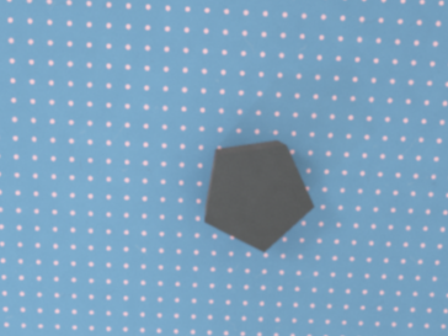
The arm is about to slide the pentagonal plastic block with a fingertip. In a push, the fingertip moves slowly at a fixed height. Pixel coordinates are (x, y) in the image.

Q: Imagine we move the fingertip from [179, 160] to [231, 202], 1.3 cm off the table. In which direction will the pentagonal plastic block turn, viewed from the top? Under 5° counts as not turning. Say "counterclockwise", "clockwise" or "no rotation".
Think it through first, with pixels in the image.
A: In the image, it goes mostly right.
The center of mass is at [254, 191].
The push's line passes below the center of mass.
Pushing right, below the center of mass, turns it counterclockwise.
Answer: counterclockwise
